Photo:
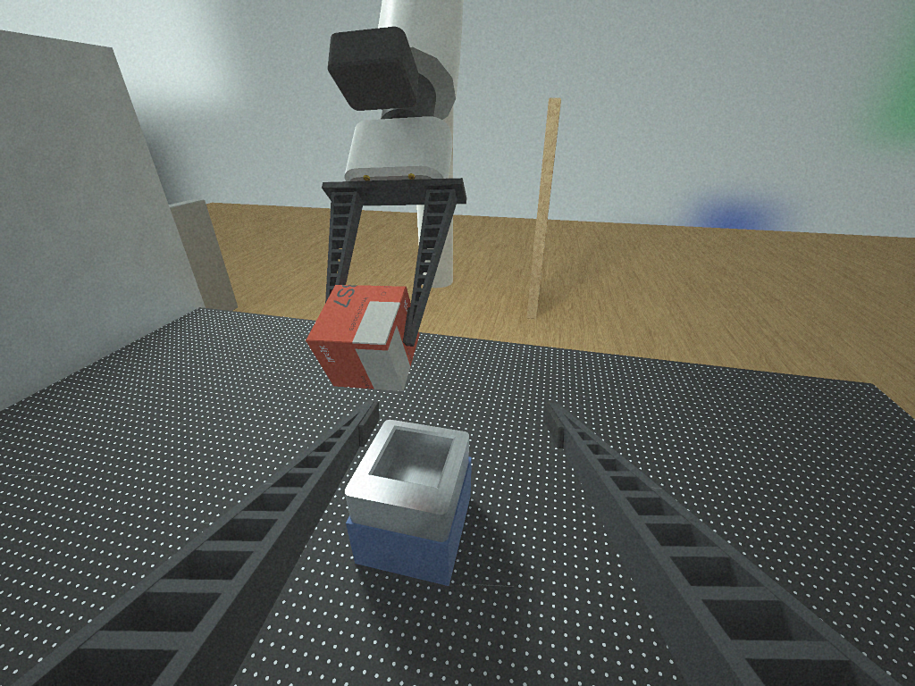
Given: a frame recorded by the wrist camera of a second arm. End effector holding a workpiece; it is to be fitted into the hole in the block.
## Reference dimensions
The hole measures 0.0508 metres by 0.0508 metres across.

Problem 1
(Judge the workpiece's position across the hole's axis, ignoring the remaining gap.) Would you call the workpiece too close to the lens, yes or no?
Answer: No

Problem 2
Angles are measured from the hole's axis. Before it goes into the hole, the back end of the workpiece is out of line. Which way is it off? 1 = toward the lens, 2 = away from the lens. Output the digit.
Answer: 1

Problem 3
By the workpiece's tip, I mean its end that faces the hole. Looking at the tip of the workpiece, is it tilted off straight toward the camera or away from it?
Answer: Away

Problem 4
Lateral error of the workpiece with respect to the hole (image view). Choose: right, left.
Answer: Left

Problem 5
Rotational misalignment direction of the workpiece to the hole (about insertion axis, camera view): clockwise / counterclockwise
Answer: counterclockwise

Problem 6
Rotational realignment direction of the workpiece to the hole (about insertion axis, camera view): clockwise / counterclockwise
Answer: clockwise

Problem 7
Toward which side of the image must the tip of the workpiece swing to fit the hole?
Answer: Left

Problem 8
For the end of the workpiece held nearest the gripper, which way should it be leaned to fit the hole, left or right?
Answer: right

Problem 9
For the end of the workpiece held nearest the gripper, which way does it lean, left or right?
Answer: left
